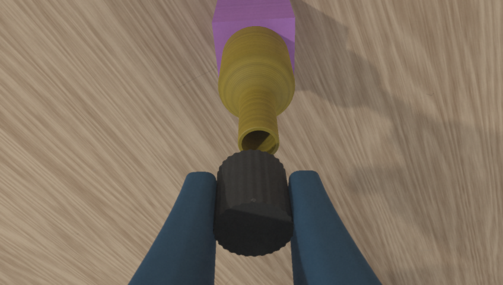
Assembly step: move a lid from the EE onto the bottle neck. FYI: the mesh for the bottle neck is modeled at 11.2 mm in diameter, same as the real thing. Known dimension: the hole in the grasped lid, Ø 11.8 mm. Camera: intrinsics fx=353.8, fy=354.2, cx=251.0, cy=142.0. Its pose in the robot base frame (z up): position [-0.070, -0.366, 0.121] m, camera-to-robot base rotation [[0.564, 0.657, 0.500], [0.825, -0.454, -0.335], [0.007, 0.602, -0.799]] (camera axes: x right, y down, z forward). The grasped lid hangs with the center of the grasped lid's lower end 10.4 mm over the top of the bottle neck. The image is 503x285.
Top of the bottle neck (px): (258, 144)
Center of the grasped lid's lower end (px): (251, 176)
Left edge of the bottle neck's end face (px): (237, 144)
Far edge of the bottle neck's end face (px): (258, 160)
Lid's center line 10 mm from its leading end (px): (252, 206)
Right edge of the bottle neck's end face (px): (279, 143)
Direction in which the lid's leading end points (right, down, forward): [-0.03, -0.58, 0.81]
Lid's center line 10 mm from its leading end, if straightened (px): (251, 207)
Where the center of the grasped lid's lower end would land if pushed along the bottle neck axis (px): (251, 150)

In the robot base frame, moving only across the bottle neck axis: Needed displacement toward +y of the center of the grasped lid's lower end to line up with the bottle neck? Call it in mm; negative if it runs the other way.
+2.8

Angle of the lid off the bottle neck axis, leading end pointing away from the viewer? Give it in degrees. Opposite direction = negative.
+1.3

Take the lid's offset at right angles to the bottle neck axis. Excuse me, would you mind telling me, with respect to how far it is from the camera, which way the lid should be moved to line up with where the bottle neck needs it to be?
Nearer the camera

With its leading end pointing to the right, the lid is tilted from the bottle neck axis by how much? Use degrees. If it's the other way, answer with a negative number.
-1.2

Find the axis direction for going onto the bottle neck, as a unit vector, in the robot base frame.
[0.00, 0.00, -1.00]

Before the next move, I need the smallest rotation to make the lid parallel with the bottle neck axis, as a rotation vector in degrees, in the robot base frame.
[2, 0, 0]

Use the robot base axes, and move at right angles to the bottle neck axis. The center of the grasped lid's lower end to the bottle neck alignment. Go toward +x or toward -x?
-x
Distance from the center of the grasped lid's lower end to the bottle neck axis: 2.9 mm
